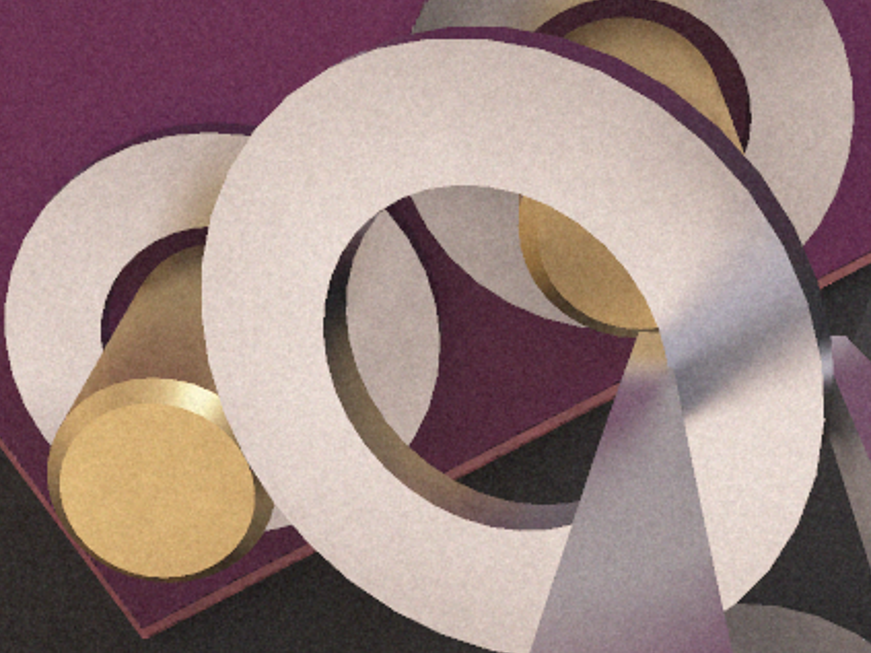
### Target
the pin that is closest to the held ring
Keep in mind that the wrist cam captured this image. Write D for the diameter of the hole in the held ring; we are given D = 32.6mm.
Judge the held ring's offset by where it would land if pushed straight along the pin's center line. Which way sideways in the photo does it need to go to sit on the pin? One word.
right
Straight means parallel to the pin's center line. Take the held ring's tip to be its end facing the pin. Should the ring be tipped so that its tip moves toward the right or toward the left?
Its tip should move toward the left.
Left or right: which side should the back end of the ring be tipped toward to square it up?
Right
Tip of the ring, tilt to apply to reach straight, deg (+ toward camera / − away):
2°
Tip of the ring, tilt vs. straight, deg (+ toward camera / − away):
-2°
